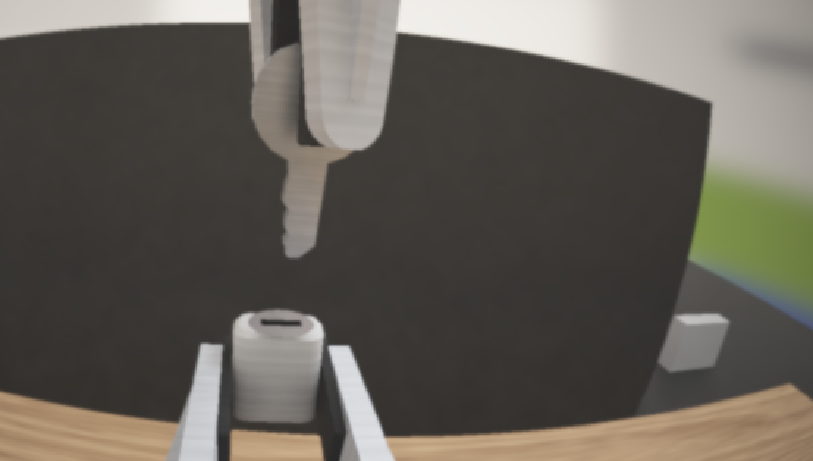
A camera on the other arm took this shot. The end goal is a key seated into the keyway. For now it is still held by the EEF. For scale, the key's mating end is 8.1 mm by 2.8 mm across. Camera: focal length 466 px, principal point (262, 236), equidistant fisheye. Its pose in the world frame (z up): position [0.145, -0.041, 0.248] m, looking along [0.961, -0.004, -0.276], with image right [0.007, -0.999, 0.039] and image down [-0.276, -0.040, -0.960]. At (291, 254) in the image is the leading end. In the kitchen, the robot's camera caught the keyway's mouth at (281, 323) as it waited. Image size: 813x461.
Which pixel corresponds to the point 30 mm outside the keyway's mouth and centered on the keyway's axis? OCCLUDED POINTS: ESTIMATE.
(289, 181)

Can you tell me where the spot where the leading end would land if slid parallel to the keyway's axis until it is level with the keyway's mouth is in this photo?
(287, 322)

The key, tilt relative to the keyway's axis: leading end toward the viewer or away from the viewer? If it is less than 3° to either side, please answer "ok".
Away

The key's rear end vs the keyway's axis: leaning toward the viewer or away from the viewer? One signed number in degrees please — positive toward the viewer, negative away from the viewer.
8

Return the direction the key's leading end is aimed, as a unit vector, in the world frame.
[0.11, 0.07, -0.99]

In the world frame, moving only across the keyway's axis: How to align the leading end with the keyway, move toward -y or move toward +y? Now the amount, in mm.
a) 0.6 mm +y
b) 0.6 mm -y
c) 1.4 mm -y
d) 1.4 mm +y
d

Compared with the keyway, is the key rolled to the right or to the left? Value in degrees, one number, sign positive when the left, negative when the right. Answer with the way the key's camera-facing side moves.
-6

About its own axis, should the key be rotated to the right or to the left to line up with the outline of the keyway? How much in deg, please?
6° left

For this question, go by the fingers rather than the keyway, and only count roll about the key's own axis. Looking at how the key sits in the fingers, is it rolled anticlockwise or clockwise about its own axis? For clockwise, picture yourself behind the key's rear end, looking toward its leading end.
Clockwise

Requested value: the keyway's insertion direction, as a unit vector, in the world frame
[-0.04, 0.01, -1.00]

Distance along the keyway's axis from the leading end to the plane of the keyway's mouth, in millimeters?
15.1 mm

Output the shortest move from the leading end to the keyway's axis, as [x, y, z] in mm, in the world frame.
[-0.7, 1.4, 0.0]

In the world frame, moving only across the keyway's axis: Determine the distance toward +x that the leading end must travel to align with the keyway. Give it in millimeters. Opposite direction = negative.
-0.7

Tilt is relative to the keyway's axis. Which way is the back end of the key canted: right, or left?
It's canted right.

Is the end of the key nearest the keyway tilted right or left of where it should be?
left

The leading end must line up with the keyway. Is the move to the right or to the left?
Left

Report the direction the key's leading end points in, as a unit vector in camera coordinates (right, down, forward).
[-0.11, 0.92, 0.38]

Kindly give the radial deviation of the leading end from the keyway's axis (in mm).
1.5
